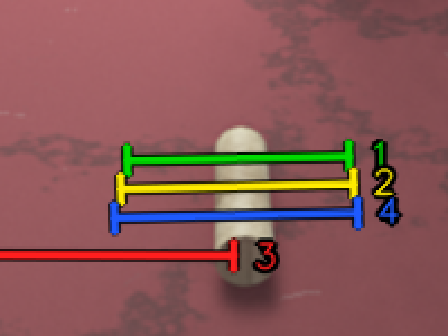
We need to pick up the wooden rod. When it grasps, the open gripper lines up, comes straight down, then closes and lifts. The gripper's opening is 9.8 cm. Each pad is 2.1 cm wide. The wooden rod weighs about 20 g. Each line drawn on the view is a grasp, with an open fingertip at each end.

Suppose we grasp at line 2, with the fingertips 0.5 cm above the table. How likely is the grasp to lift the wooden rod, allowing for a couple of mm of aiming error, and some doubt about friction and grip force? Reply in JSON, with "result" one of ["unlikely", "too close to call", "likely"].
{"result": "likely"}
